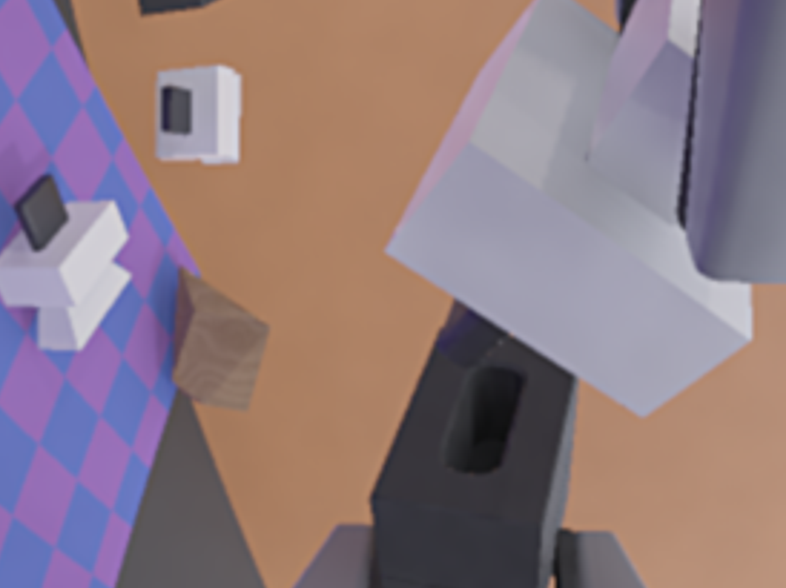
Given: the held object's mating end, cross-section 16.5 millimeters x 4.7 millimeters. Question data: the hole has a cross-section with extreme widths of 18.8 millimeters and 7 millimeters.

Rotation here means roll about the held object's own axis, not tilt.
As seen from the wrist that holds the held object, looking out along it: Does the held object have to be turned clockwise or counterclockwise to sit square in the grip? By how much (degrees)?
7° counterclockwise
